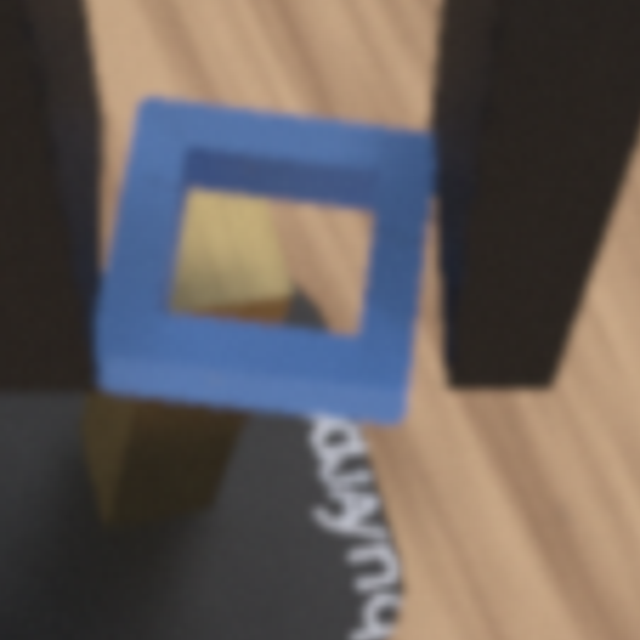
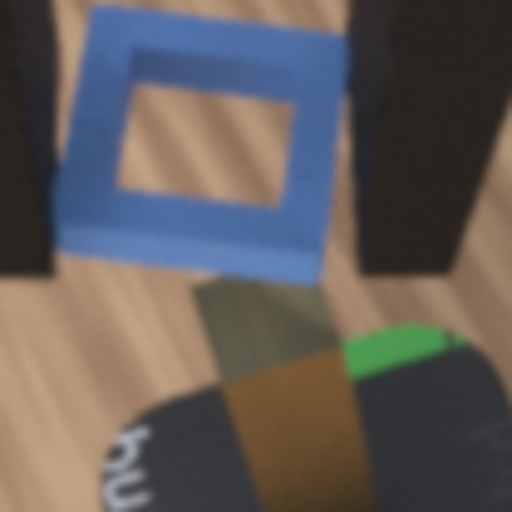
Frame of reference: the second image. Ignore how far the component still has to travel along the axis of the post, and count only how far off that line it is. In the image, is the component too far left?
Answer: Yes
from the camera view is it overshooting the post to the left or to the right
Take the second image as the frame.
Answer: to the left
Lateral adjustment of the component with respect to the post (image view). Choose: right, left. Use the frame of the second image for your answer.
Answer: Right
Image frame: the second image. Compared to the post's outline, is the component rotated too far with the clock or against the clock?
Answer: with
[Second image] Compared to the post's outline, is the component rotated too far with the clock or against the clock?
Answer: with
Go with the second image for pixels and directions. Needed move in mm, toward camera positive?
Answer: 7.7 mm
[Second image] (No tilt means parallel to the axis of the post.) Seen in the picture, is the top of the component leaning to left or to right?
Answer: right
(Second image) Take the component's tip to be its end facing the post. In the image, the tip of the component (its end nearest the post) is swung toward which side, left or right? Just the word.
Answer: left
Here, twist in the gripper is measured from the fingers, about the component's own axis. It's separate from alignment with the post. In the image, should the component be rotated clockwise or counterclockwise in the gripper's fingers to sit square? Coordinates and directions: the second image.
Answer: counterclockwise
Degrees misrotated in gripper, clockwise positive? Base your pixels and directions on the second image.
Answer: +8°
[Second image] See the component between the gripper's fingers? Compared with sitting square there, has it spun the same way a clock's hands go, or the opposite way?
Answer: It has spun the same way as a clock's hands, by 8°.
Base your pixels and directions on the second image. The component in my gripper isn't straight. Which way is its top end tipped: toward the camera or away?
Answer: Toward the camera.
